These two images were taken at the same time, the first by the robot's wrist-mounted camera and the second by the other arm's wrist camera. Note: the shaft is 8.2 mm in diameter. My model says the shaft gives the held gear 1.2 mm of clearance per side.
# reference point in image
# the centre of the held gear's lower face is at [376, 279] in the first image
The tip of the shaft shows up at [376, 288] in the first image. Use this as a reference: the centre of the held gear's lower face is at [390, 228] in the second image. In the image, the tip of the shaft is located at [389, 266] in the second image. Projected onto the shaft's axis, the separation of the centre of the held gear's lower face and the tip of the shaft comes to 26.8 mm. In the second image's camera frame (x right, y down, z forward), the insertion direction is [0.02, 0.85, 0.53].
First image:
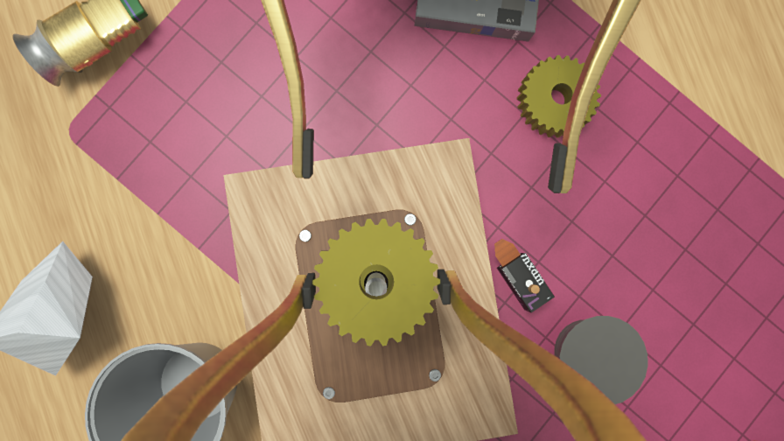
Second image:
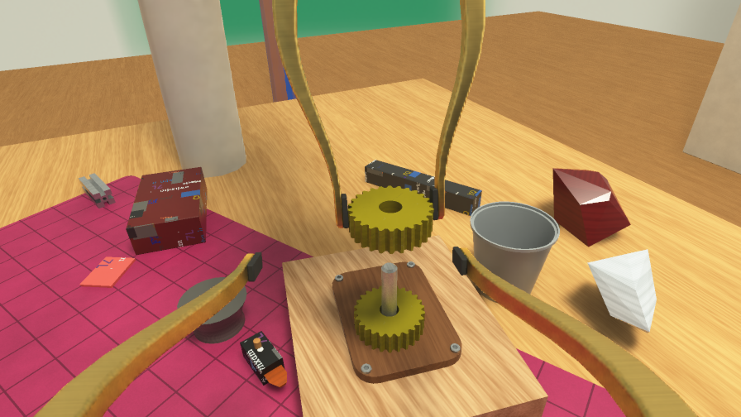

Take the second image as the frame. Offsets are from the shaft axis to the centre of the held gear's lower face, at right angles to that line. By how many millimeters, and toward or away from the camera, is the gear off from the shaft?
5.0 mm toward the camera.
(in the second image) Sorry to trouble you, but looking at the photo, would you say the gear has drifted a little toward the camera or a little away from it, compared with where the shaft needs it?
toward
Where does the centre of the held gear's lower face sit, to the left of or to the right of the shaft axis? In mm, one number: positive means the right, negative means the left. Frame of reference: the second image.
+0.5
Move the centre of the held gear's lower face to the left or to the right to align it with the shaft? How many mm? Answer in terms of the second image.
0.5 mm left
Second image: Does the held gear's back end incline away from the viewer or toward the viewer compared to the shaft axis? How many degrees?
0°
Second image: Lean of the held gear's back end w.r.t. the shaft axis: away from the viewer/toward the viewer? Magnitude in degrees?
0°
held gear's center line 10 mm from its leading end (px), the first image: [376, 281]
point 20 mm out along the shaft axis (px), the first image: [376, 293]
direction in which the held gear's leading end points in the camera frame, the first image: [-0.03, 0.05, 1.00]
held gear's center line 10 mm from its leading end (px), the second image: [390, 210]
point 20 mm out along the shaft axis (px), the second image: [389, 234]
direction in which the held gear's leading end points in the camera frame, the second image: [0.02, 0.85, 0.53]
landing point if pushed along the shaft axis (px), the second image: [390, 272]
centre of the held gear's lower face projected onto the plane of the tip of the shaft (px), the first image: [376, 275]
